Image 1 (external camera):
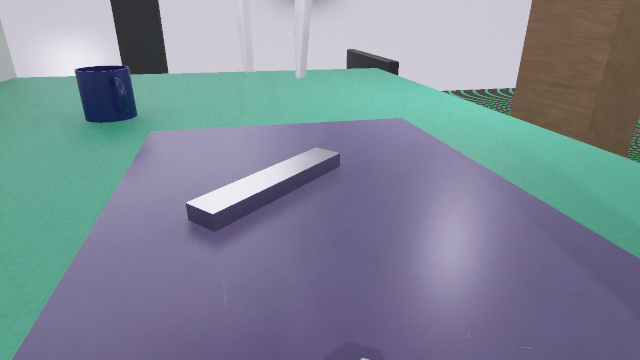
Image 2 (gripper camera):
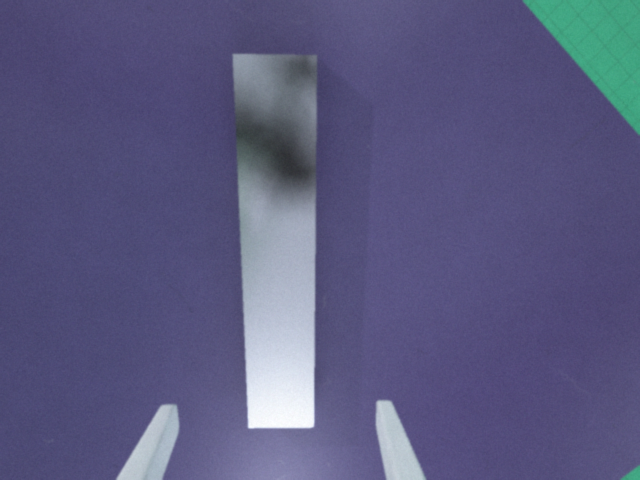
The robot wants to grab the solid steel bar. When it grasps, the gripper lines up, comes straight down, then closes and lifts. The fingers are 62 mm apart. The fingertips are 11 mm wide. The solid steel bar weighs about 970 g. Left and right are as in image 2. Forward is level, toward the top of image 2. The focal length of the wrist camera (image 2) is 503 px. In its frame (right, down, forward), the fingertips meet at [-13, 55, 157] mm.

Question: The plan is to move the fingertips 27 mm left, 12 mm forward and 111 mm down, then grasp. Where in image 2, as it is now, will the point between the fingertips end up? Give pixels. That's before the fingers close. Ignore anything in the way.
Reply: [234, 253]

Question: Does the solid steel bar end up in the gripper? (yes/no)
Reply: no
